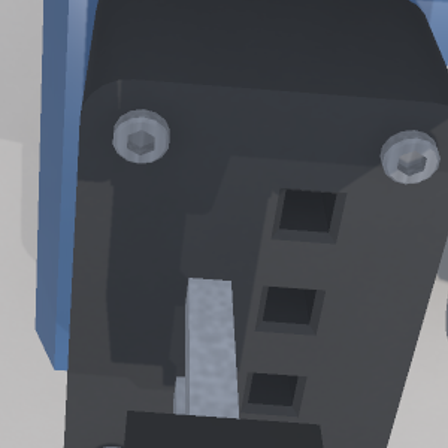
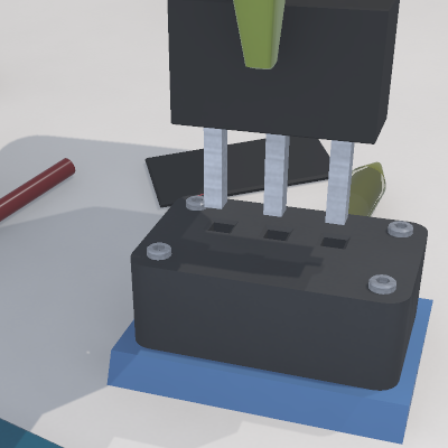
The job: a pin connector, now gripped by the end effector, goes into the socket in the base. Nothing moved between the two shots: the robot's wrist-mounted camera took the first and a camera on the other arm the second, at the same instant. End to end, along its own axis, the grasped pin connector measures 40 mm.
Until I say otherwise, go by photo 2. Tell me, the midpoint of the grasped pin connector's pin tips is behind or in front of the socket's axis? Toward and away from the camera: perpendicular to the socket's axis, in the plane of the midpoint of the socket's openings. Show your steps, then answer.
Photo 2: leading end at [274, 211], socket at [276, 232]
Photo 1: leading end at [194, 391], socket at [289, 311]
Let g be the gap along the axis, d the offset away from photo 2's camera, and s the offset to the right in photo 2
s ≈ -0.4 mm
In photo 2 it looks 4.0 mm out along the axis: 0.89 g + 0.45 d = 4.0
In photo 1 it looks -9.5 mm across the axis (right is positive): 1.0 d = -9.5
Solving: g = 9.3 mm, d = -9.5 mm
Answer: In front
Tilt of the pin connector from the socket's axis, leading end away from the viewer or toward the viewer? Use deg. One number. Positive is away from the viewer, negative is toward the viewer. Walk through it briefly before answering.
If it were straight, the pin connector would be seen about 65° from end-on
It's seen about 65° from end-on
Its tail end leans 65 - 65 = 0°
Answer: 0
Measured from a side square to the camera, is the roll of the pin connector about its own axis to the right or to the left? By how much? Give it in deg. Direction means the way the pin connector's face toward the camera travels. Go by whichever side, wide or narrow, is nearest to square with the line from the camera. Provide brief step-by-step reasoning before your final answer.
Across its leading end, its midline runs from [207, 203] to [346, 221]
Square to the camera, that would run from [203, 210] to [347, 213]
So it's rolled about 14° to the left
Answer: 14° left
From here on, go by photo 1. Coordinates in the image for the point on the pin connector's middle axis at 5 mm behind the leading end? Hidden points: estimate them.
[194, 437]
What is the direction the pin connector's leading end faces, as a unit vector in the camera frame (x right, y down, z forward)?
[0.03, -0.51, 0.86]
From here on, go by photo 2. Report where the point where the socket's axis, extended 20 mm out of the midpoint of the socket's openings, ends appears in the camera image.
[279, 140]
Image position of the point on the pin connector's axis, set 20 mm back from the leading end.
[278, 111]
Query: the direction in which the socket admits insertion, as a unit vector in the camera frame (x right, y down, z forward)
[0.03, 0.83, 0.55]
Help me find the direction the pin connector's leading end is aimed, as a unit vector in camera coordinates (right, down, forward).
[0.03, 0.83, 0.55]
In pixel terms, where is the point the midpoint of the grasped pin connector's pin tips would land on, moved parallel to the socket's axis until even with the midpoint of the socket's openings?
[273, 254]
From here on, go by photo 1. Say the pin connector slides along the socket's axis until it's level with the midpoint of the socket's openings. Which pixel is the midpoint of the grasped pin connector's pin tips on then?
[193, 317]
